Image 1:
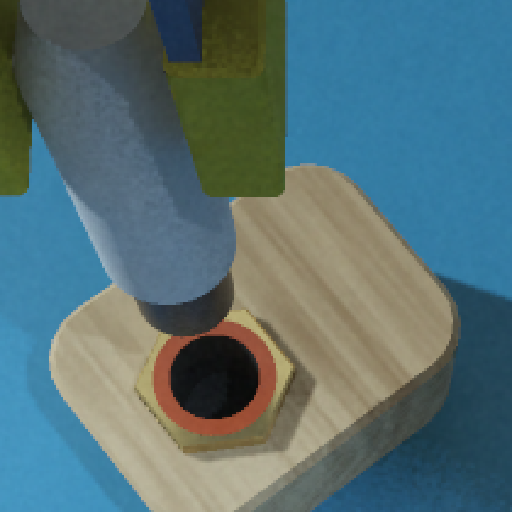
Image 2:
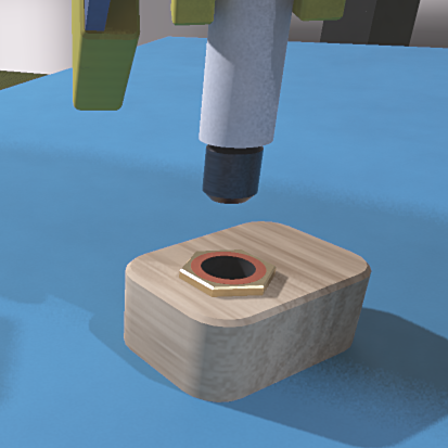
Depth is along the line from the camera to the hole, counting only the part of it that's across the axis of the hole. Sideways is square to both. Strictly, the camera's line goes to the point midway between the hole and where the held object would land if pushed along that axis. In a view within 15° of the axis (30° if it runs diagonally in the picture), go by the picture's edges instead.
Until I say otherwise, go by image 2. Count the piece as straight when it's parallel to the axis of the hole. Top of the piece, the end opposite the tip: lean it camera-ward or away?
Camera-ward
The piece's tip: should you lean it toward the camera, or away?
away
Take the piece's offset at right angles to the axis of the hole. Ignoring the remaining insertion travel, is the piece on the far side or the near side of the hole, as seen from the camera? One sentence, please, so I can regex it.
It is on the far side.
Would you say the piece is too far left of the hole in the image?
Yes
